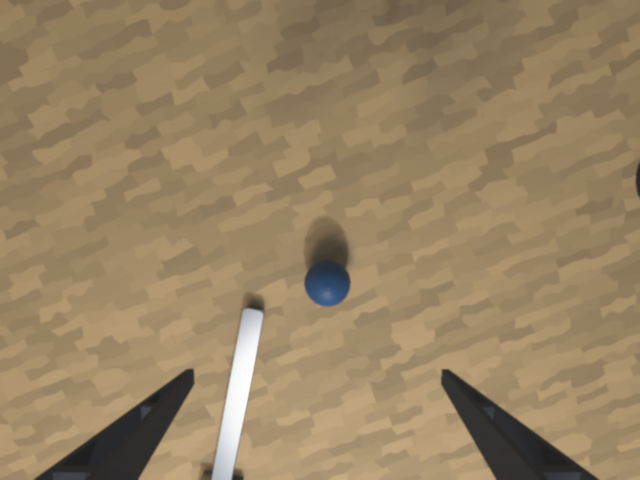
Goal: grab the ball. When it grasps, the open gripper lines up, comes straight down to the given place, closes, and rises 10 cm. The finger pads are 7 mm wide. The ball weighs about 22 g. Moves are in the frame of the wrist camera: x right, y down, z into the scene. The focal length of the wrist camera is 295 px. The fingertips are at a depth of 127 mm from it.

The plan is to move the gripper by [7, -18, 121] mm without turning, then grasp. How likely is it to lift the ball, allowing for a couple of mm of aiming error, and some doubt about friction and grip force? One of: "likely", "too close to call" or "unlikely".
unlikely
